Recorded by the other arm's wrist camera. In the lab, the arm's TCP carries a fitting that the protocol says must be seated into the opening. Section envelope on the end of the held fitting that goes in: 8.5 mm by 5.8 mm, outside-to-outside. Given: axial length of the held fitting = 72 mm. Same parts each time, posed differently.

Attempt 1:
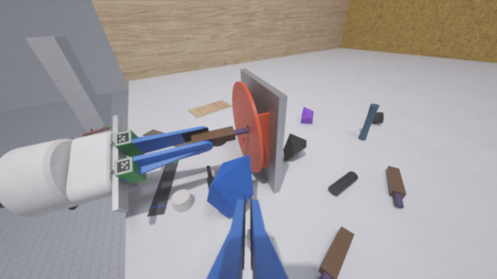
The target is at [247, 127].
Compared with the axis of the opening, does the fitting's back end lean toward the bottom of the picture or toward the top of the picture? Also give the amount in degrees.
0°
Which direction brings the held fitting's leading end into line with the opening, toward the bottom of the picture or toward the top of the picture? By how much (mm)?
up, 3 mm
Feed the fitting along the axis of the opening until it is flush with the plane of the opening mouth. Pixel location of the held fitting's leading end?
[248, 129]

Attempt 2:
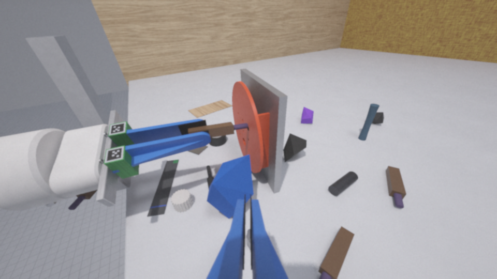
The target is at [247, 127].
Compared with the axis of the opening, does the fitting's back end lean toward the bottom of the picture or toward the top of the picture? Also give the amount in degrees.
up, 3°
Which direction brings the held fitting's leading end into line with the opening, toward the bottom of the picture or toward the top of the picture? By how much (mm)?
down, 3 mm
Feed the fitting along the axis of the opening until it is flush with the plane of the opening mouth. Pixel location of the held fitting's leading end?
[248, 125]

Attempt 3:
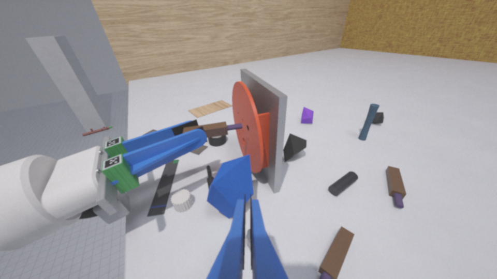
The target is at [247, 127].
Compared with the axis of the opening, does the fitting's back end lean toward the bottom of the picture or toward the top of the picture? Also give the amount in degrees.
up, 3°
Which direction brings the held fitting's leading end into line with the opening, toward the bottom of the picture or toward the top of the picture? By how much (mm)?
down, 4 mm
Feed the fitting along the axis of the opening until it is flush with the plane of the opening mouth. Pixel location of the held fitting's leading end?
[247, 124]

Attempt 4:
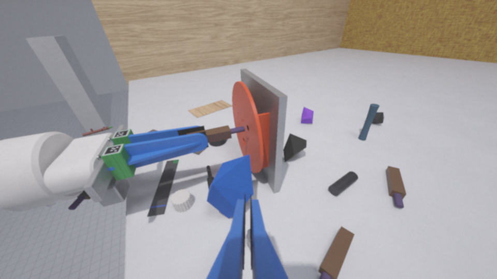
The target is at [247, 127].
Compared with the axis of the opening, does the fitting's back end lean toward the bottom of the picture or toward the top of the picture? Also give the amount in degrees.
0°
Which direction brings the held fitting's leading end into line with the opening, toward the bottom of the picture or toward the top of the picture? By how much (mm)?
0 mm
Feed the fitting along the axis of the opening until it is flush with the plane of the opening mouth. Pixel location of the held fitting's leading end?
[247, 127]

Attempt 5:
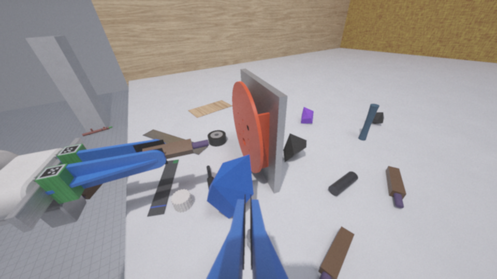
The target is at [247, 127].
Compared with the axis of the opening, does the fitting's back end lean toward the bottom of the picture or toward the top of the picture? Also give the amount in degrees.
0°
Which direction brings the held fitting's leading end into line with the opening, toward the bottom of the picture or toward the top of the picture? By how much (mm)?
up, 8 mm
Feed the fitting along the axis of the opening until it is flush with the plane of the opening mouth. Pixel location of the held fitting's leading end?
[249, 133]

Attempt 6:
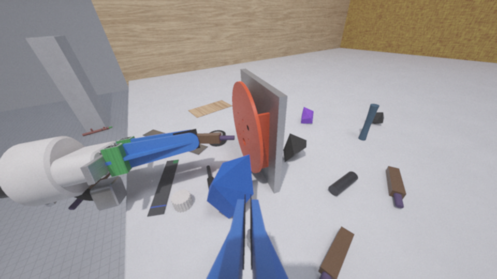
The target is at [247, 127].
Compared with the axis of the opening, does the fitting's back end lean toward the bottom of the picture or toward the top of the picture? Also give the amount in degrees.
up, 11°
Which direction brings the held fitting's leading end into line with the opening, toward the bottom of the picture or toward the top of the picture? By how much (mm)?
up, 9 mm
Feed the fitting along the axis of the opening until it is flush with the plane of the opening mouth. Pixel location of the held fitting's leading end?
[247, 134]
